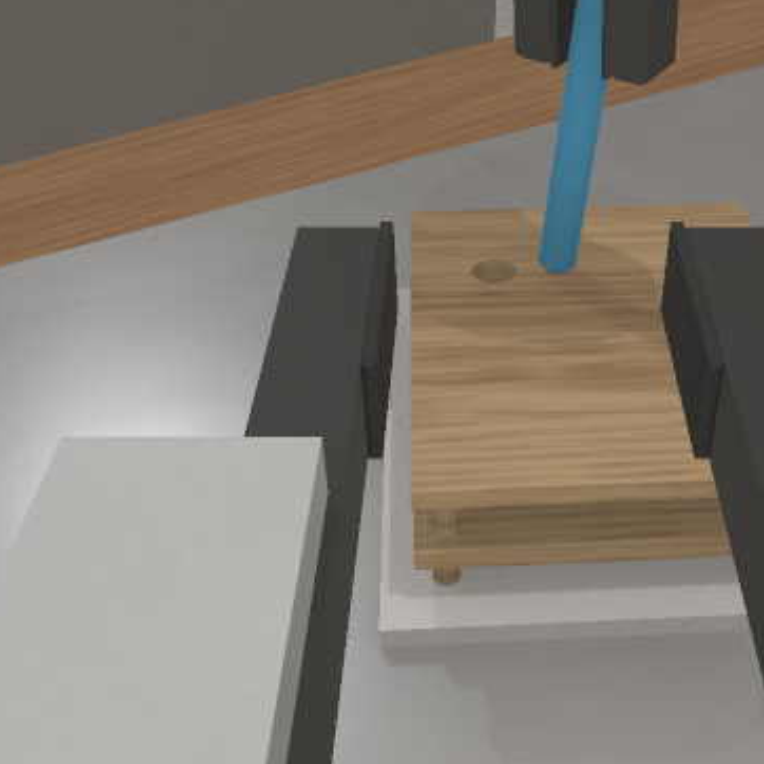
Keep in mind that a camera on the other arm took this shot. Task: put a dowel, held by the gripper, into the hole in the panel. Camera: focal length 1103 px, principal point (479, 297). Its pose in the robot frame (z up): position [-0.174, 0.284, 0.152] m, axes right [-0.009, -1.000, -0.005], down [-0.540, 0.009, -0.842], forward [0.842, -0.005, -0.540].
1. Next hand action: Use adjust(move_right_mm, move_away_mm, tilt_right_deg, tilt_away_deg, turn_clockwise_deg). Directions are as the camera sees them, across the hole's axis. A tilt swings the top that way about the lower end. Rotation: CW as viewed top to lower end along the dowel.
adjust(-13.3, -1.5, -6, 0, 0)
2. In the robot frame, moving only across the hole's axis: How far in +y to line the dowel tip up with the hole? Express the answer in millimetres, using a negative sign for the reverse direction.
13.3
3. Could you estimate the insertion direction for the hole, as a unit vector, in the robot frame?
[0.00, 0.00, -1.00]
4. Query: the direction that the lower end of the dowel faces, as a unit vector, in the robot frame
[0.01, 0.10, -0.99]
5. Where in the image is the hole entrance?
(493, 271)
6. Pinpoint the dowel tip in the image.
(555, 266)
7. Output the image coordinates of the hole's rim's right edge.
(516, 271)
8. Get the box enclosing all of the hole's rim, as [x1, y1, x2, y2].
[471, 259, 516, 282]
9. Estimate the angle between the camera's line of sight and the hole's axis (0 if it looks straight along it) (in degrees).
58.7
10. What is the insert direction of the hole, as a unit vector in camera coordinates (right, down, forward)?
[0.00, 0.84, 0.54]
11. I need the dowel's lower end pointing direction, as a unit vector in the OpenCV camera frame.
[-0.10, 0.83, 0.55]
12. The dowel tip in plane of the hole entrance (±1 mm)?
Yes
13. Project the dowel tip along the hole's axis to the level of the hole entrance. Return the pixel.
(555, 268)
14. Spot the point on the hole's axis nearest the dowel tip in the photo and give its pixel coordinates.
(493, 269)
